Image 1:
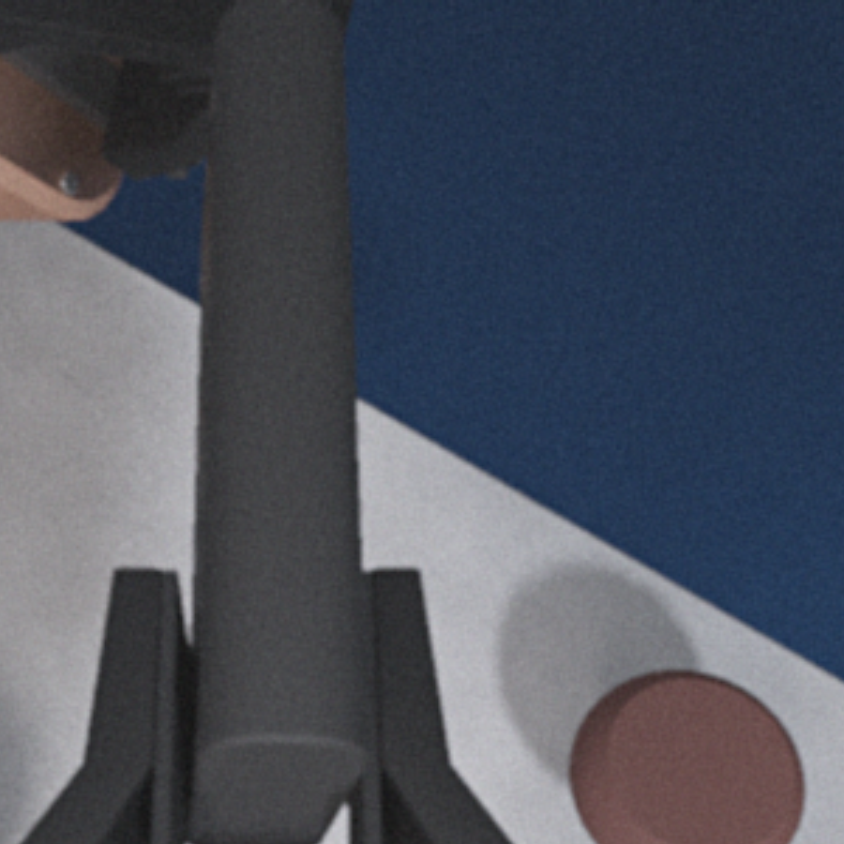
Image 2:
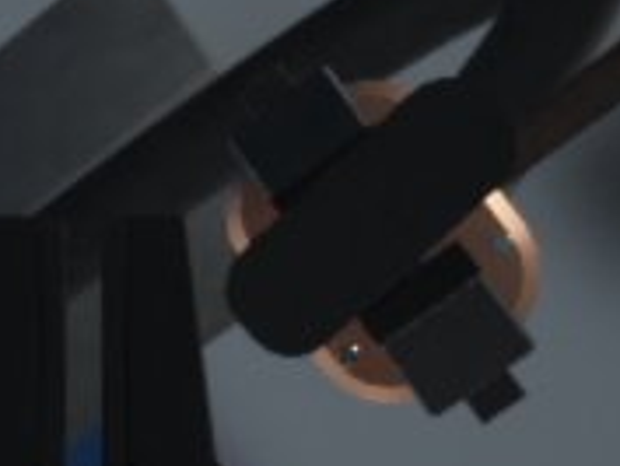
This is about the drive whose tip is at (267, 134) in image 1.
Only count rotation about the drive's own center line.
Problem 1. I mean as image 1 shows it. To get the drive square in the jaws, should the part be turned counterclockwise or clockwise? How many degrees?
Counterclockwise, 6°
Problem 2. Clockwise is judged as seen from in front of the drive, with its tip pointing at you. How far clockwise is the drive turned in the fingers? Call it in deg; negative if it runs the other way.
-6
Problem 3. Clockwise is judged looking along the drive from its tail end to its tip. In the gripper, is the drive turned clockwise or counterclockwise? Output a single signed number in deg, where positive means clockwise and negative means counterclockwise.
6
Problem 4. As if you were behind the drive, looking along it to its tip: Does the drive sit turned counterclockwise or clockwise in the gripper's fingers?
Clockwise
